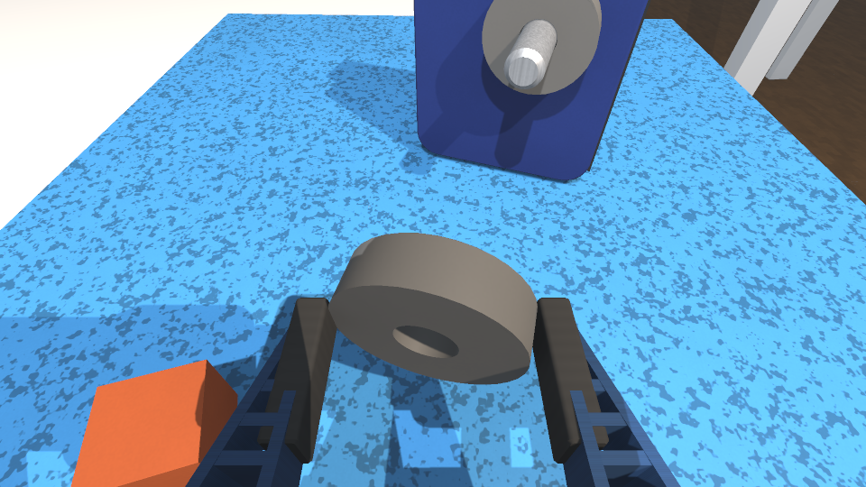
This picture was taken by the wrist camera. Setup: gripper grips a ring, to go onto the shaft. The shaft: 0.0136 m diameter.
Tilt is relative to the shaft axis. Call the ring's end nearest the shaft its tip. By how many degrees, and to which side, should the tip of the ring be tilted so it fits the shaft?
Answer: 5.4° to the right

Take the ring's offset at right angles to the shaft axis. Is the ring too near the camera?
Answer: No

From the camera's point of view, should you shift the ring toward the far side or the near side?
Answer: The near side

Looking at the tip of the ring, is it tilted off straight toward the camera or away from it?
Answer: Toward

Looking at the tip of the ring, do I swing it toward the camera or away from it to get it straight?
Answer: Away
